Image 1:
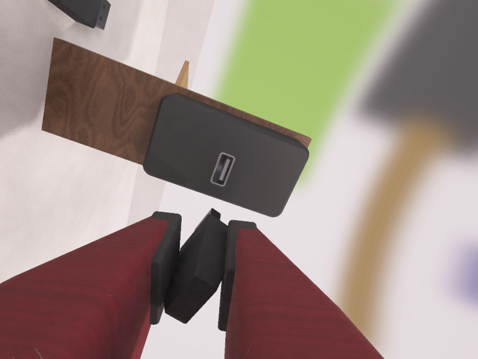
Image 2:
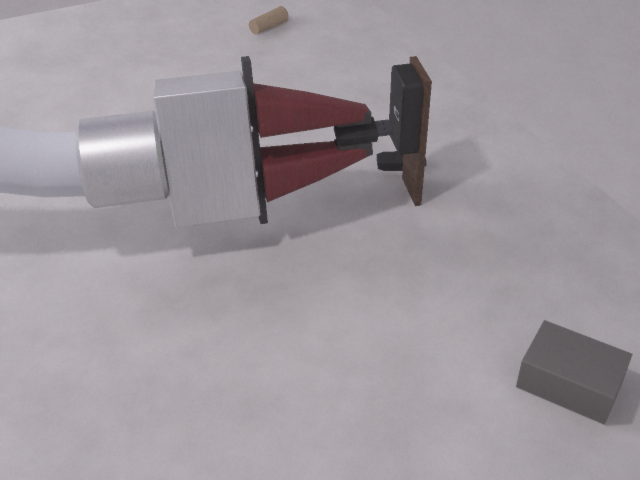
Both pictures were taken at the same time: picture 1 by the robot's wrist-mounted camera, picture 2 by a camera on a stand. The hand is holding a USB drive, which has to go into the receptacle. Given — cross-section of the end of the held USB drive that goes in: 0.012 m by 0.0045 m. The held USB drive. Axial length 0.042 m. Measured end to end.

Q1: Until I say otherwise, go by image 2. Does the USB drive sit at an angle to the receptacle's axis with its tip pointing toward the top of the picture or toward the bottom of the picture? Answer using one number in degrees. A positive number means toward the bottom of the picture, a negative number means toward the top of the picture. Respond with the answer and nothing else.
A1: 0.0

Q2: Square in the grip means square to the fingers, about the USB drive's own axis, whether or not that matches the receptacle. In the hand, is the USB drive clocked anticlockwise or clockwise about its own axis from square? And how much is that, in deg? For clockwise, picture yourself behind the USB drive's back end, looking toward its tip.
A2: 30.5° clockwise

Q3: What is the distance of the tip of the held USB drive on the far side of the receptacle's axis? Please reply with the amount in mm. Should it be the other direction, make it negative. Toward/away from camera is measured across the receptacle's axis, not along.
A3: -17

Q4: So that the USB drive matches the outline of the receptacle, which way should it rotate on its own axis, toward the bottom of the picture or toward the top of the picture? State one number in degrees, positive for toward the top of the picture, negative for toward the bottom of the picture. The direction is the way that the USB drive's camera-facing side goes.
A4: +16.9

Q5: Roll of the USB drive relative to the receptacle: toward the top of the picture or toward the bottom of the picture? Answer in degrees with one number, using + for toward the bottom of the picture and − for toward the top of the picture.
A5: +16.9

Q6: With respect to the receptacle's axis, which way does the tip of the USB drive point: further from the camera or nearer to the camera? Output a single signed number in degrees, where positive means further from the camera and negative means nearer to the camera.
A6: -0.7
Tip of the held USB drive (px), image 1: (207, 221)
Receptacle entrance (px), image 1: (222, 169)
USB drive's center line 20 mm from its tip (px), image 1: (201, 250)
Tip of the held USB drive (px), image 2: (391, 127)
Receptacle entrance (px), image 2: (396, 113)
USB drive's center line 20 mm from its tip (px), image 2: (364, 130)
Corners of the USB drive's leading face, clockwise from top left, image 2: (389, 118), (393, 131), (392, 135), (389, 122)
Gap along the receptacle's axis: 9 mm
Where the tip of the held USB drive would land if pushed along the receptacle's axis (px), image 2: (403, 125)
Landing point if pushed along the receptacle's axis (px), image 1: (210, 210)
